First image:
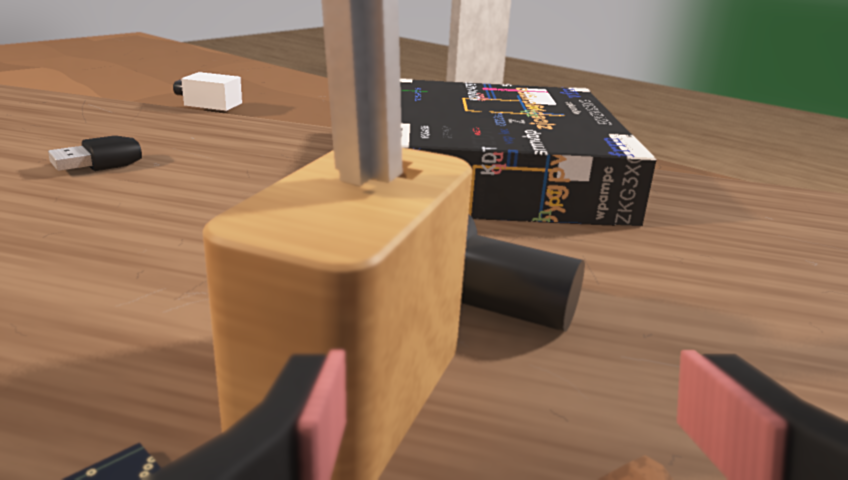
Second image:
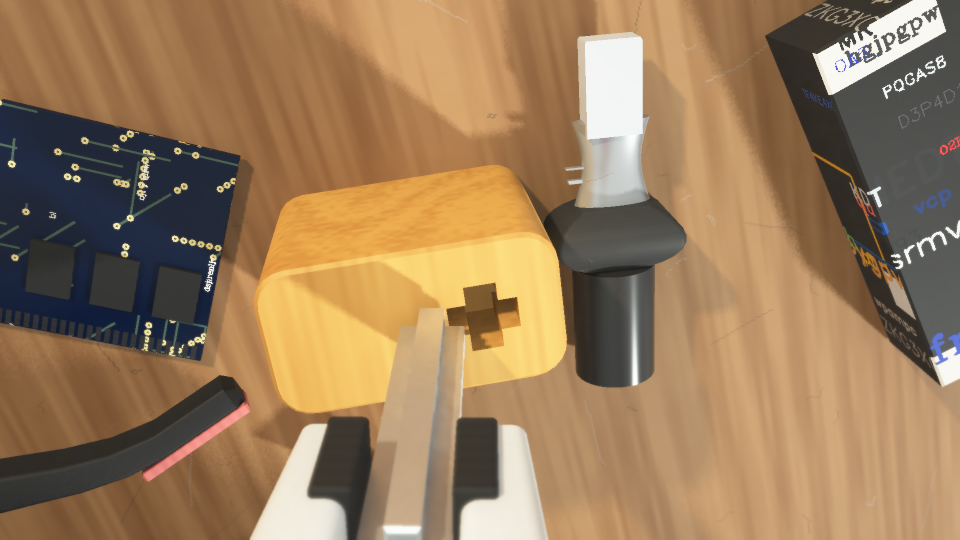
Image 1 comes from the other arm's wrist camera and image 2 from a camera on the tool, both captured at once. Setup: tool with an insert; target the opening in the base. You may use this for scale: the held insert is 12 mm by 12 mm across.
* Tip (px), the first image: (368, 173)
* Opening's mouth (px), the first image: (386, 169)
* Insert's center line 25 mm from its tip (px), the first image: (361, 38)
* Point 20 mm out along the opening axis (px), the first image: (389, 69)
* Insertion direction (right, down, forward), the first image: [-0.05, 0.90, 0.43]
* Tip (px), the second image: (433, 335)
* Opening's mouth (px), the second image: (483, 317)
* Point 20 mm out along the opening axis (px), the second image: (496, 367)
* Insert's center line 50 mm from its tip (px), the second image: (412, 499)
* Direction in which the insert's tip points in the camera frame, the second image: [0.01, -0.38, 0.92]
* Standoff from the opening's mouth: 2.5 mm
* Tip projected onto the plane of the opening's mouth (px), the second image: (432, 329)
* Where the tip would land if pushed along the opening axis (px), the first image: (368, 185)
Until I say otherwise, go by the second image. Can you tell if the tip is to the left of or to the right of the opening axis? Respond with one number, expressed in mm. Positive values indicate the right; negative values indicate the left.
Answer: -10.2
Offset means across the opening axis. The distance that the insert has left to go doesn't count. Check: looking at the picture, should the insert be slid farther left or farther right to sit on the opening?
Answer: Farther right
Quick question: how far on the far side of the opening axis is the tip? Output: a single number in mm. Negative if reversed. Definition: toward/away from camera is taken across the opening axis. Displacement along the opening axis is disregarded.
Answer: 0.5
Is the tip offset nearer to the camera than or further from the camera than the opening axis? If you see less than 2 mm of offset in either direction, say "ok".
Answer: ok
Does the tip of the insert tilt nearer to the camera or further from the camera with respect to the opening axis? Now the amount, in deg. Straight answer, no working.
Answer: Further, 1°
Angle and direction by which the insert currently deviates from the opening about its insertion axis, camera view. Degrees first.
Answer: 8° clockwise
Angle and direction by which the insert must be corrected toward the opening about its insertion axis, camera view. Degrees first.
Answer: 8° counterclockwise
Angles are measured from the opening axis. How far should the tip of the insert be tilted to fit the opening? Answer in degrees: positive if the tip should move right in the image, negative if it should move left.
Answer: -6°
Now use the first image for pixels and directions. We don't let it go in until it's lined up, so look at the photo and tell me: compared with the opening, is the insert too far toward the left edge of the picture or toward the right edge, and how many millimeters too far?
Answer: Toward the left edge, 3.5 mm
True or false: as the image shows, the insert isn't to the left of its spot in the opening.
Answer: False
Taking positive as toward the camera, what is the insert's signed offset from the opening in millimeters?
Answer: +9.6 mm
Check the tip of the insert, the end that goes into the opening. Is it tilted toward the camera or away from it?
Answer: Away from it
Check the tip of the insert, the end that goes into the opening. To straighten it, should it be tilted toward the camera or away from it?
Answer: Toward the camera
